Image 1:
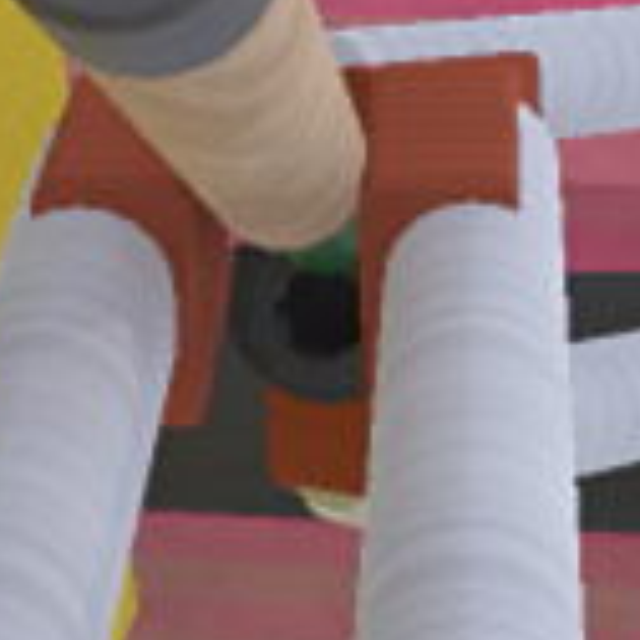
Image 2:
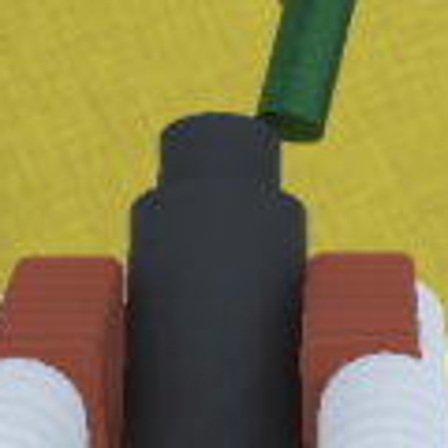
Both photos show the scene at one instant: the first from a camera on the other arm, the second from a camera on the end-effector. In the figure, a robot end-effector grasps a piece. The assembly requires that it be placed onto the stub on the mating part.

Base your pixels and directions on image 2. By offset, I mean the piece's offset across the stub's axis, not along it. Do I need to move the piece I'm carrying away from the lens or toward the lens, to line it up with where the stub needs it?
I need to move it toward the lens.
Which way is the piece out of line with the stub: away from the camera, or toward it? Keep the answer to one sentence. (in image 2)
It is out of line away from the camera.
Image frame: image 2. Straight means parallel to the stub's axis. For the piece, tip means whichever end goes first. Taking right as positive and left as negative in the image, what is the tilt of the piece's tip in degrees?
-12°
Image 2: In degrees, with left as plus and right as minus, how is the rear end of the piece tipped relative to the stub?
-12°
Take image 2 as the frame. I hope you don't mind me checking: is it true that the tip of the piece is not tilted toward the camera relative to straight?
Yes
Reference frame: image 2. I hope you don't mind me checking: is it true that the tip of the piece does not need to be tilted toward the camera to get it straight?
No
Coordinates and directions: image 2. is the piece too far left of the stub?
yes
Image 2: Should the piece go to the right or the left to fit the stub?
It should go to the right.
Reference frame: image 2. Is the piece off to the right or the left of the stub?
It's off to the left.
